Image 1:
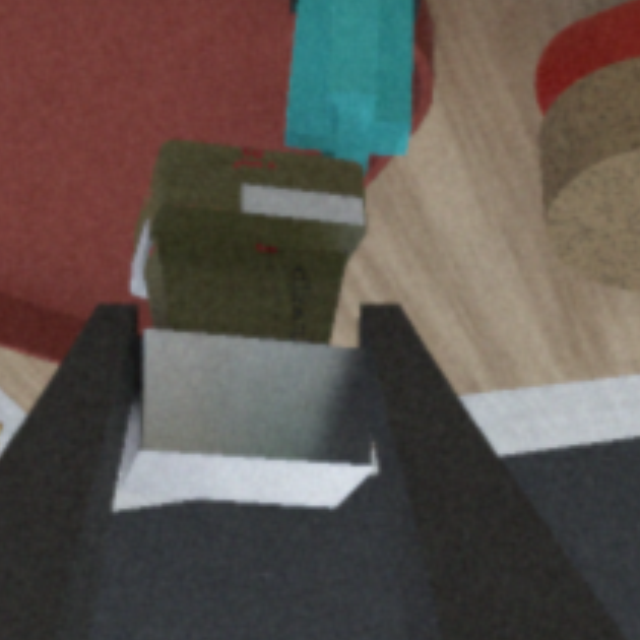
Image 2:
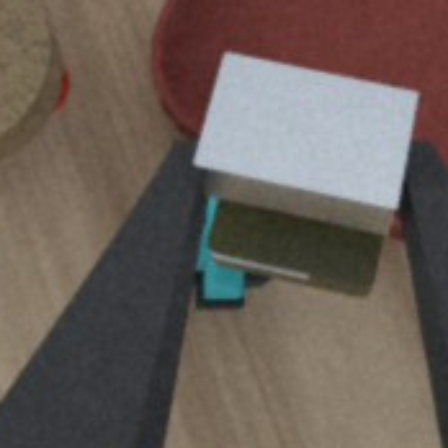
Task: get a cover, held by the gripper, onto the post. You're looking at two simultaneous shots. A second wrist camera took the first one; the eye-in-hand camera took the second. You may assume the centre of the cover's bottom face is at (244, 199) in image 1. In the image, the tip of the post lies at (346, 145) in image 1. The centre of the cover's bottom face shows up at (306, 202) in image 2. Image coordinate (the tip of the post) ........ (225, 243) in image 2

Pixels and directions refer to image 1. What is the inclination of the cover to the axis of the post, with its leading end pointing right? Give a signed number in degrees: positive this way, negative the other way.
-5.7

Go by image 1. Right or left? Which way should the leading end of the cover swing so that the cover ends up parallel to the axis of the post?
right

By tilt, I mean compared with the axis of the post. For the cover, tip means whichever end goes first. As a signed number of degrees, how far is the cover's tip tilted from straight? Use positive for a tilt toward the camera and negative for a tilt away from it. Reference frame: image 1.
+8.4°

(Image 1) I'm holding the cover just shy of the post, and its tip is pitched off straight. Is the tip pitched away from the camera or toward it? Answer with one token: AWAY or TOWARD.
TOWARD

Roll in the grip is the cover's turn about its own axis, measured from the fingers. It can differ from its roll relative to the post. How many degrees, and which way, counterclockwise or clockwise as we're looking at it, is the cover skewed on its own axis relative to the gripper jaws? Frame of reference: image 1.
12.7 degrees clockwise

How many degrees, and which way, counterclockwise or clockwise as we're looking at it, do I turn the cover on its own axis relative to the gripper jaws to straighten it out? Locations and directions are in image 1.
12.7 degrees counterclockwise

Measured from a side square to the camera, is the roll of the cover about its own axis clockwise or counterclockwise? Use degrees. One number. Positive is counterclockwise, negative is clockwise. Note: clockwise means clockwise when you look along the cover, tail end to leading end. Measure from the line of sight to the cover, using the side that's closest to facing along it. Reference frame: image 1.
-12.4

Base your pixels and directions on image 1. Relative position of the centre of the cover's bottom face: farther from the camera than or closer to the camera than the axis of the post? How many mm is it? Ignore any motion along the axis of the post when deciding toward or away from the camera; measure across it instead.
7.9 mm farther

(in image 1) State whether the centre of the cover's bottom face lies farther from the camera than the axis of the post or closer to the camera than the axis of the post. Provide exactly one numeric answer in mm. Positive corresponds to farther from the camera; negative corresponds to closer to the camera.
7.9

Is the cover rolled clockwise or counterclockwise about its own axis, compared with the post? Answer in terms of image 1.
clockwise

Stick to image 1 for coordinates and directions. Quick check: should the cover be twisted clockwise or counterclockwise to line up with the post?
counterclockwise
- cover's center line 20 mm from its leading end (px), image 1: (243, 317)
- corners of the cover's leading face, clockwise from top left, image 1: (162, 136), (367, 160), (313, 253), (132, 234)
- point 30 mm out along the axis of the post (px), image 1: (337, 307)
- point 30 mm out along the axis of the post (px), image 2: (229, 230)
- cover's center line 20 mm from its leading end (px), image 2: (307, 172)
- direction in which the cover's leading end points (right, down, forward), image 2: [0.00, 0.45, 0.89]
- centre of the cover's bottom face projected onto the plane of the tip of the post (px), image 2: (303, 206)
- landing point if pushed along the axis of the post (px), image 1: (248, 168)

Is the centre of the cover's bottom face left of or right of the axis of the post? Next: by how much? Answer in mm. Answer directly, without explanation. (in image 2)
15.4 mm right

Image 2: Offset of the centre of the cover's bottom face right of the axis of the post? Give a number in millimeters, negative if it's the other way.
15.4

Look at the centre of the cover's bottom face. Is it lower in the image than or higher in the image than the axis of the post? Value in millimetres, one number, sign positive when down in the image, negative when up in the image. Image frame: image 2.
-7.4

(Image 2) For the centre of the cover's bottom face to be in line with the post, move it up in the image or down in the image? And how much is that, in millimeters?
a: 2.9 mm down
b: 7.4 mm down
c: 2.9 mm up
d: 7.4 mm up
b
